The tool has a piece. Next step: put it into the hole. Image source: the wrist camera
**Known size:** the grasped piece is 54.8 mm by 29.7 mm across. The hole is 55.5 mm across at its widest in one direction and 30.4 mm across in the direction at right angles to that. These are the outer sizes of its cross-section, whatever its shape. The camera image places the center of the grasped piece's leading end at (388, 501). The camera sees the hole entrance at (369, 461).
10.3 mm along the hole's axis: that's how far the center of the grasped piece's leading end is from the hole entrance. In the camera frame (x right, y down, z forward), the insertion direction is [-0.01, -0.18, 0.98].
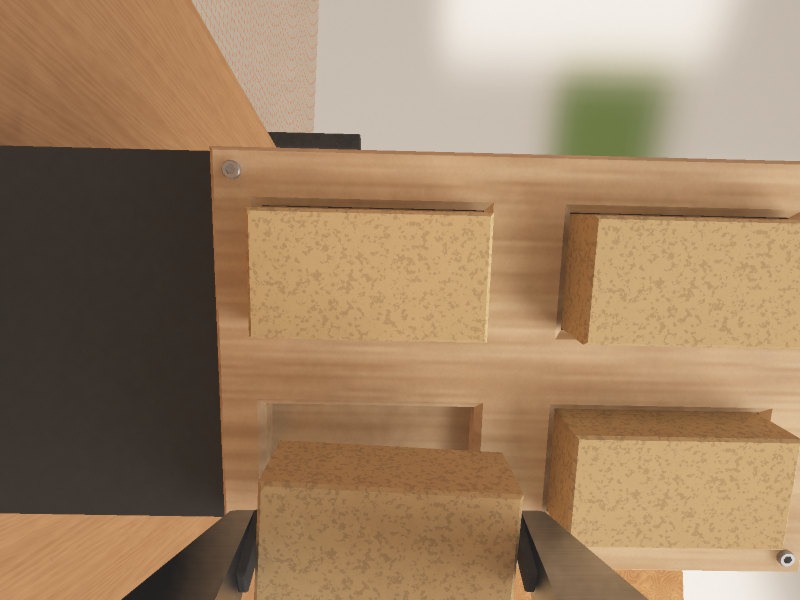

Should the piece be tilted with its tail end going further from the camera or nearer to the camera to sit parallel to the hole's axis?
further
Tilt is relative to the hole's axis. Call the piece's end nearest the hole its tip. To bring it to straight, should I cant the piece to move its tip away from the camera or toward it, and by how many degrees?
Tip toward the camera, 3°
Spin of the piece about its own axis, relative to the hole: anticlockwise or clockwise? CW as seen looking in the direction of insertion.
clockwise
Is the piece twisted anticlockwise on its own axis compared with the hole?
no
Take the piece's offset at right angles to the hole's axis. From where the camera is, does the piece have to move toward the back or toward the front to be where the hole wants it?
front
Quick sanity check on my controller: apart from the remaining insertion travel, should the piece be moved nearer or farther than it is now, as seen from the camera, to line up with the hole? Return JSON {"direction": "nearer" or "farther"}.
{"direction": "nearer"}
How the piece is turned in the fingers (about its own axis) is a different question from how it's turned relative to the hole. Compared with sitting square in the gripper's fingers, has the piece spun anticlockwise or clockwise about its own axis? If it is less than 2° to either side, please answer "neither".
clockwise
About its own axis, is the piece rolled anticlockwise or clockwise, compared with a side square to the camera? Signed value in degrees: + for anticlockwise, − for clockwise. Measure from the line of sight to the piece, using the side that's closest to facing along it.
-3
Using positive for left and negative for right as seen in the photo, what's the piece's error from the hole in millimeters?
-5.6 mm
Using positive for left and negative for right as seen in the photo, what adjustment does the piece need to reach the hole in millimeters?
+5.6 mm
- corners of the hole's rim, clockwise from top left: (264, 406), (475, 409), (469, 514), (267, 511)
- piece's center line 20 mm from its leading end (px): (387, 550)
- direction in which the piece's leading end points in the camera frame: [-0.02, -0.12, 0.99]
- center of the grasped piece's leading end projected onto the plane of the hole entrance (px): (388, 479)
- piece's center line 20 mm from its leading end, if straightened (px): (386, 555)
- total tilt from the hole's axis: 3°
